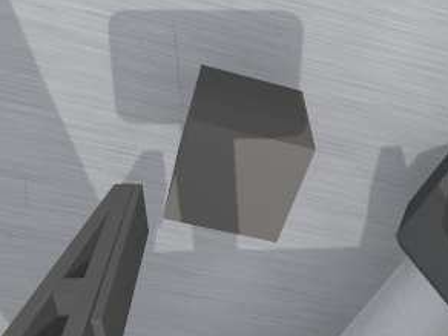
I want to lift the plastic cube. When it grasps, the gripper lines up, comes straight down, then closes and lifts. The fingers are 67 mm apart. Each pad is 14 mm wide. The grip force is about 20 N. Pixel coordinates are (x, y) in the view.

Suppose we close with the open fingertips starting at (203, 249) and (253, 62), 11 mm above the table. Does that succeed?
Yes
